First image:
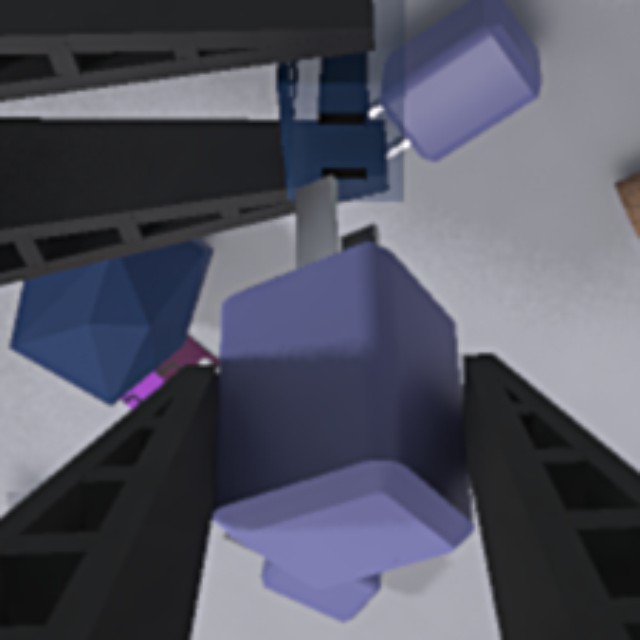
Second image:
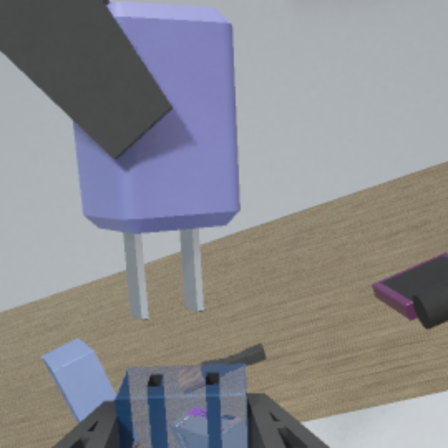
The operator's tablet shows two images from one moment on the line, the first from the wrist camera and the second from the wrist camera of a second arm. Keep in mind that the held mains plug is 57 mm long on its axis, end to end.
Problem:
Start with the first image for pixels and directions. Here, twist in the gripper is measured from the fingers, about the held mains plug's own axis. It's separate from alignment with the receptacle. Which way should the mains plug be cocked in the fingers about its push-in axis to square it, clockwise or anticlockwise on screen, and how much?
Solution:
clockwise, 29°

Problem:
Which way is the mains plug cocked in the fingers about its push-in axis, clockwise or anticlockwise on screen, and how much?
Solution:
anticlockwise, 29°

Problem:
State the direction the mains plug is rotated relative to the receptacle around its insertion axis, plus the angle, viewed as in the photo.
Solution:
counterclockwise, 29°

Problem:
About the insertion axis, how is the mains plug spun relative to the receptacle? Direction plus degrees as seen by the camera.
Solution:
CCW 29°

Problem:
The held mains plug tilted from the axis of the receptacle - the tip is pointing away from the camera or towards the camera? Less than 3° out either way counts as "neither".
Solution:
neither

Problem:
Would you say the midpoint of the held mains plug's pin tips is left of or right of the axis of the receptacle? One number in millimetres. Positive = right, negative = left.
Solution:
-0.3

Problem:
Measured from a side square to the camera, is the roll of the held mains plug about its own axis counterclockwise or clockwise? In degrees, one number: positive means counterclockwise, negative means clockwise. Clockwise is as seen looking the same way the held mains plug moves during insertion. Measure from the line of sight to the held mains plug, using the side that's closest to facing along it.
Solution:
30

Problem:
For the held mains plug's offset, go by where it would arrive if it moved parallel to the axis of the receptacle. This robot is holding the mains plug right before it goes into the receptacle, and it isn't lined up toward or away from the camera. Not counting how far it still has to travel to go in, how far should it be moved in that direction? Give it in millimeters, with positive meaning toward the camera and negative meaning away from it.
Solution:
-2.5 mm

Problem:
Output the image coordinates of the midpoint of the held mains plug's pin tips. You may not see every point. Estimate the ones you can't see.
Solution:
(338, 207)

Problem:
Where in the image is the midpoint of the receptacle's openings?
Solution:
(343, 147)

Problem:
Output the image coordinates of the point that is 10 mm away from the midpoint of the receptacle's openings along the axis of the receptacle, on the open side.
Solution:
(340, 194)

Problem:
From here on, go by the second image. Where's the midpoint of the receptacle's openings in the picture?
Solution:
(183, 379)

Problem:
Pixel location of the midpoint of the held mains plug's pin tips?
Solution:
(167, 314)

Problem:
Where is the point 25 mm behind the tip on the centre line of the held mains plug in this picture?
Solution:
(158, 192)

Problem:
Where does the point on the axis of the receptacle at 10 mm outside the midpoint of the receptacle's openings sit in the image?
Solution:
(180, 335)

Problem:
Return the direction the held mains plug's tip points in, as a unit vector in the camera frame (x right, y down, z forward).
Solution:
[0.04, 0.95, 0.31]

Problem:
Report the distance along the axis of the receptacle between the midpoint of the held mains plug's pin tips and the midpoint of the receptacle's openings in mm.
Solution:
15.0 mm

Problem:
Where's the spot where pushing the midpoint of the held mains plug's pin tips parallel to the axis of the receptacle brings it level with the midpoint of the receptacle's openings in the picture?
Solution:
(172, 379)

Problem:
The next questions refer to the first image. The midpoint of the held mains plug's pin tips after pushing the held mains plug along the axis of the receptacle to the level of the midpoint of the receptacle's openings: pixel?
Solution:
(341, 136)

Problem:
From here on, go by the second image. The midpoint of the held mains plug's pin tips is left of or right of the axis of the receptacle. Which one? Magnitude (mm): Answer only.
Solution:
2.6 mm left

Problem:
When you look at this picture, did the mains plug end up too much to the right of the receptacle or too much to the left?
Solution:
left
